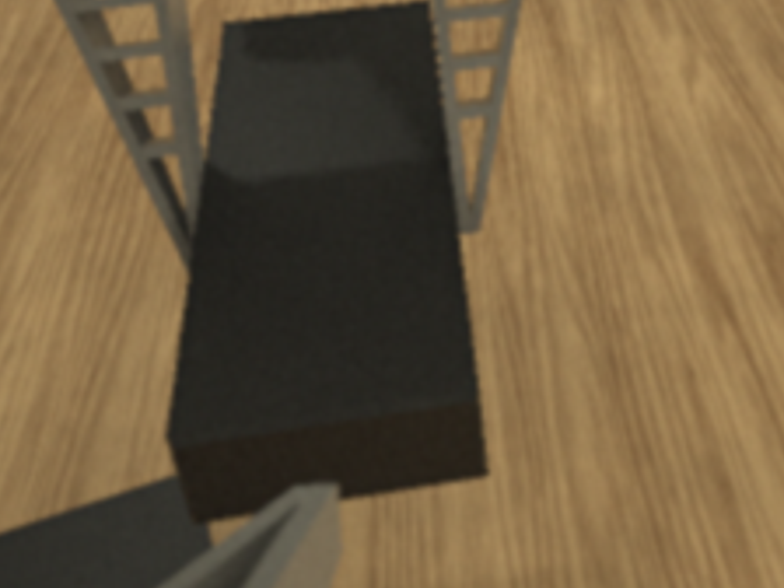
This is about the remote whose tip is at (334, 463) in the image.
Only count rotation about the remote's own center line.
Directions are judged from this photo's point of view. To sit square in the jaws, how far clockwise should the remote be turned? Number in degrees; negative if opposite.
0

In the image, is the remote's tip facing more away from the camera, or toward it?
toward
